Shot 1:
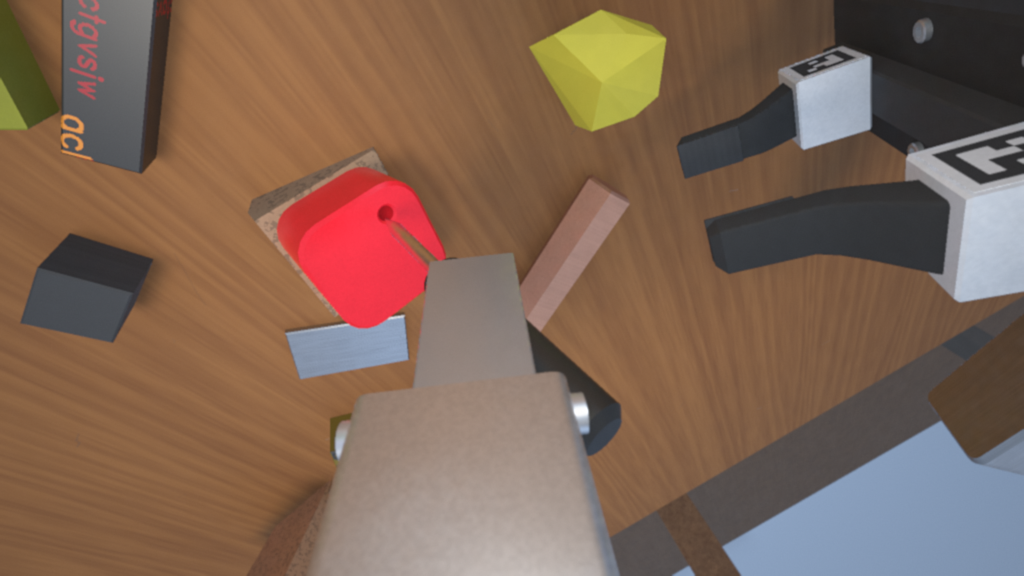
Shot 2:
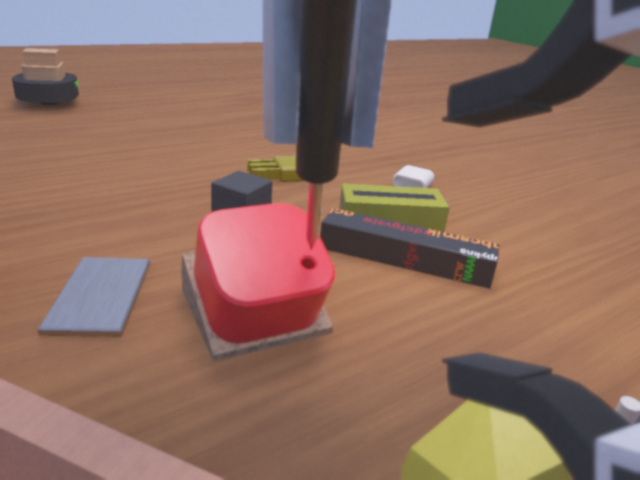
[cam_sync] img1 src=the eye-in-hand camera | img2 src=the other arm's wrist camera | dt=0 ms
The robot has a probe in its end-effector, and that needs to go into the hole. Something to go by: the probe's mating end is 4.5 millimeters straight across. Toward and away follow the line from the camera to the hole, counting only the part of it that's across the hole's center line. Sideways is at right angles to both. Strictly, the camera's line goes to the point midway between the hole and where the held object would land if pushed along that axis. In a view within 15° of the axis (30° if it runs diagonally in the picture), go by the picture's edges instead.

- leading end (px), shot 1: (386, 219)
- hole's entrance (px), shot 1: (387, 214)
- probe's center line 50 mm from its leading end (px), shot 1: (473, 306)
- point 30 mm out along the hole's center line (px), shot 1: (433, 241)
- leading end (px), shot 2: (311, 249)
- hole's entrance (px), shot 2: (308, 262)
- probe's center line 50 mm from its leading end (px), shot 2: (319, 134)
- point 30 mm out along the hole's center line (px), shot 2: (329, 204)
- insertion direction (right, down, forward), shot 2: [-0.23, 0.65, 0.73]
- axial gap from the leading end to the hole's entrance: 4.4 mm
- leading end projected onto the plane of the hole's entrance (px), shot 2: (308, 257)
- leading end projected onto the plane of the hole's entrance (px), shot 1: (380, 215)
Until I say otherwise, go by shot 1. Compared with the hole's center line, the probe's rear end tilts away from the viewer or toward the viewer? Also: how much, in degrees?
away, 6 degrees
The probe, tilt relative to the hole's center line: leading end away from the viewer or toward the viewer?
toward
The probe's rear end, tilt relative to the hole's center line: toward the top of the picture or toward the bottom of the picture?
down
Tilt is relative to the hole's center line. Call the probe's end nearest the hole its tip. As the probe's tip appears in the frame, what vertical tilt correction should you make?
Tip tilted down
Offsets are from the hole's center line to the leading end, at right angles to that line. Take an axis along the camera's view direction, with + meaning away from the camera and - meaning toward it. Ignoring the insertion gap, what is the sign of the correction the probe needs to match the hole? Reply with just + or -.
+
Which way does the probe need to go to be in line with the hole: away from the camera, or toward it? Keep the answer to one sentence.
It needs to go away from the camera.
